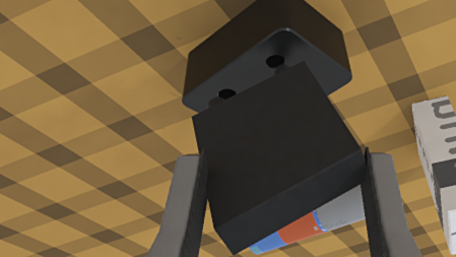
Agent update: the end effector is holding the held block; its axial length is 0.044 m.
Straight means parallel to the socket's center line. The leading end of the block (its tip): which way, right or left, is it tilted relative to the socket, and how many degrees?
Left, 13°
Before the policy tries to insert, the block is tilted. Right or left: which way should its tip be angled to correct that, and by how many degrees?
Right, 13 degrees
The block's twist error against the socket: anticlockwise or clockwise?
The twist error is clockwise.
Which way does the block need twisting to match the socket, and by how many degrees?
Counterclockwise, 26°
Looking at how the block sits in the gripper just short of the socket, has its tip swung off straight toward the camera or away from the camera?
Its tip has swung 15° away from the camera.
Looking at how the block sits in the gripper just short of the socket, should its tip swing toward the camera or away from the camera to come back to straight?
Its tip should swing 15° toward the camera.
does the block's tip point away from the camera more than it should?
yes
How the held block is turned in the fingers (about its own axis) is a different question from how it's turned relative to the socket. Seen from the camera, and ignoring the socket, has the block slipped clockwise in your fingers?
No
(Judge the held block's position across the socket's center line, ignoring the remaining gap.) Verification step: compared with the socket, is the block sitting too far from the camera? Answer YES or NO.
NO
